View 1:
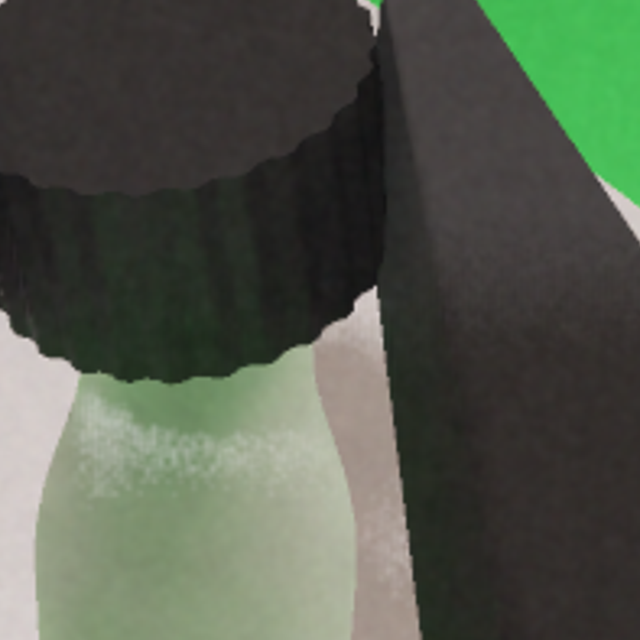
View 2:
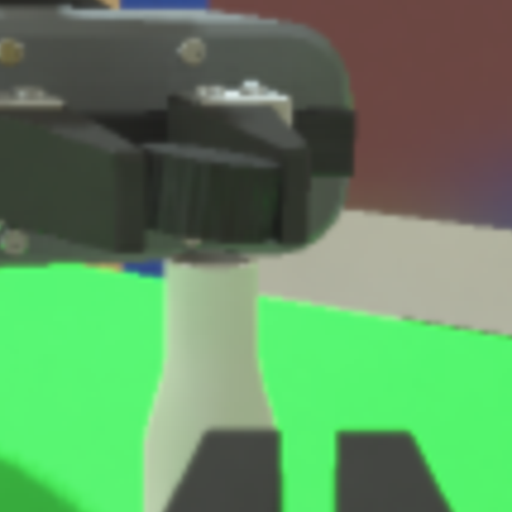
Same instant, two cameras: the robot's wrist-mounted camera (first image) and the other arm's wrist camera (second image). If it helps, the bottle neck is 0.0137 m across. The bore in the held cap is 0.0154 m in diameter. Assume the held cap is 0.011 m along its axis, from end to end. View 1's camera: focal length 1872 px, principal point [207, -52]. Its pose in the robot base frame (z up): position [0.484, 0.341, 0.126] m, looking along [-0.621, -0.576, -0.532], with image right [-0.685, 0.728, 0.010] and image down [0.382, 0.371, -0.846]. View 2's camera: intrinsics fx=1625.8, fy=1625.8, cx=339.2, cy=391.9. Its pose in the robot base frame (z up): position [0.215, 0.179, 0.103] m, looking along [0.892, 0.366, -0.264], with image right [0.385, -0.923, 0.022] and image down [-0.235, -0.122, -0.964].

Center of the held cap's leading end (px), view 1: [189, 234]
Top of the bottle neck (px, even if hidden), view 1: [199, 180]
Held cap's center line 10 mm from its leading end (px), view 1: [162, 78]
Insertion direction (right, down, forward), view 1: [-0.01, 0.85, 0.53]
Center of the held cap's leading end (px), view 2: [200, 230]
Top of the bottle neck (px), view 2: [212, 258]
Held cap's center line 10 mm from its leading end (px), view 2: [209, 164]
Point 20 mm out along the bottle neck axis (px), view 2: [212, 120]
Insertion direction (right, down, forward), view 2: [-0.02, 0.96, 0.26]
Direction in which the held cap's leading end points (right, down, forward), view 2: [-0.15, 0.96, 0.22]
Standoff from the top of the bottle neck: 3 mm
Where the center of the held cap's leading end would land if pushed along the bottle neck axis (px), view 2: [200, 249]
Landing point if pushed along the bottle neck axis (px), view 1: [188, 275]
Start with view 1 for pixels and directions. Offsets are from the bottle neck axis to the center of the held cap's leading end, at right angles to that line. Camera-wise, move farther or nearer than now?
Farther
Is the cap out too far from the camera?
No
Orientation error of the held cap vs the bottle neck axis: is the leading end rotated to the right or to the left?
Right
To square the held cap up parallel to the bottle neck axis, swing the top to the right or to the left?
Right
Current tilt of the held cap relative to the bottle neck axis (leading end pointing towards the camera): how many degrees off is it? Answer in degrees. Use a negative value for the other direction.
0
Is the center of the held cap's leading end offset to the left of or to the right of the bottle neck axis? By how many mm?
Left, 1 mm
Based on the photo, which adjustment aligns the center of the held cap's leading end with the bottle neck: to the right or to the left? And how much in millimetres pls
Right, 1 mm
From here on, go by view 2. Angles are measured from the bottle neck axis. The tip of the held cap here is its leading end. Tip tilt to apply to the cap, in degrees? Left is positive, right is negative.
-8°
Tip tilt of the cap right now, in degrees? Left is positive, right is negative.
+8°
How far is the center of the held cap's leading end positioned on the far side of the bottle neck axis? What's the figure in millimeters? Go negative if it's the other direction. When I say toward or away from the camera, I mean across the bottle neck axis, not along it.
8
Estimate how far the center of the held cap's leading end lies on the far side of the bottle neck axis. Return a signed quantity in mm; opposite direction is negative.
8
